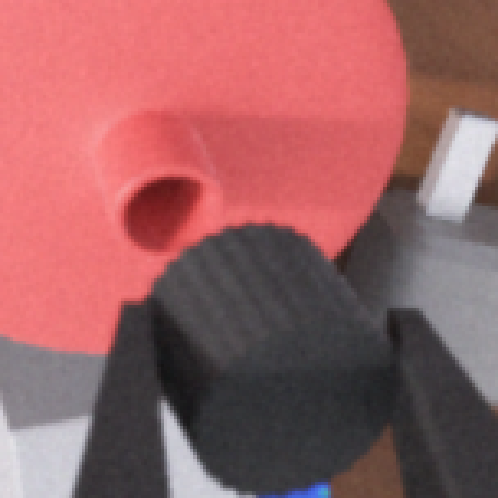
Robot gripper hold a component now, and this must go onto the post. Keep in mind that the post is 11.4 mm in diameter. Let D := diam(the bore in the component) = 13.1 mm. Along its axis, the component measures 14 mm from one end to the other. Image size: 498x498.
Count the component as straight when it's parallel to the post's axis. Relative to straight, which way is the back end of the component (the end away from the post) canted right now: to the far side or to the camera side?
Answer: Far side
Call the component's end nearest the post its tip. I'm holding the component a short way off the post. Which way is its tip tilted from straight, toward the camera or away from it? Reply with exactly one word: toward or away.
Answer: toward
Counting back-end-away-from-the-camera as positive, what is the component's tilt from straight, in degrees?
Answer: 4 degrees
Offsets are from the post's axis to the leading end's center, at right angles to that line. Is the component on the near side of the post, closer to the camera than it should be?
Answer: Yes
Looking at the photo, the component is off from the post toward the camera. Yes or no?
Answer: Yes
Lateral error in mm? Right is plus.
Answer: 2.7 mm
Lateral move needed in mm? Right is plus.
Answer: -2.7 mm
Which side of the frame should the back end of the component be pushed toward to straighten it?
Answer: Left
